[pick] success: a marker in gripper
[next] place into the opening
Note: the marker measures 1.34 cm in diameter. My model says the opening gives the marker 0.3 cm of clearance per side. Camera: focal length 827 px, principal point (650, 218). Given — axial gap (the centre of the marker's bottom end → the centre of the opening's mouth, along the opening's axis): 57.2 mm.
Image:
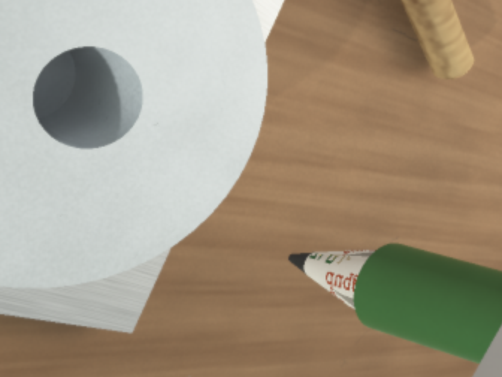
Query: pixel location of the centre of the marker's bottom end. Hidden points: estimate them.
(291, 257)

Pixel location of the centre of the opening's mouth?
(90, 98)

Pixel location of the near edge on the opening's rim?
(38, 75)

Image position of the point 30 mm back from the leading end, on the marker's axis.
(437, 301)

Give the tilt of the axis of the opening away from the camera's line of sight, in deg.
30°

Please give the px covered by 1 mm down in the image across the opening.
5.4

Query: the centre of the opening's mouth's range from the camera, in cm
18.8 cm

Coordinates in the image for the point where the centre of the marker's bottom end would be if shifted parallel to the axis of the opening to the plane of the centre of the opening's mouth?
(91, 170)

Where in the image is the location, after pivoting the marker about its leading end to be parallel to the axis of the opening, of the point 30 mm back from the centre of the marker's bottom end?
(429, 317)

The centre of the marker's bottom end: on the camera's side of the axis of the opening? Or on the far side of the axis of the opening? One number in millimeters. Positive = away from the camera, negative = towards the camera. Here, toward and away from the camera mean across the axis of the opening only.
6

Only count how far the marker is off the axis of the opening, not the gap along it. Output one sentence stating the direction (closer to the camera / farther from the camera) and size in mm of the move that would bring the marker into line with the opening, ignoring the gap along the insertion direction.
Move it 6 mm closer to the camera.

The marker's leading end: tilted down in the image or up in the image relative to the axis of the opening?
Down

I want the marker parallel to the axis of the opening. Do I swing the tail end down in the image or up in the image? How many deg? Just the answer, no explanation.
Down, 5°
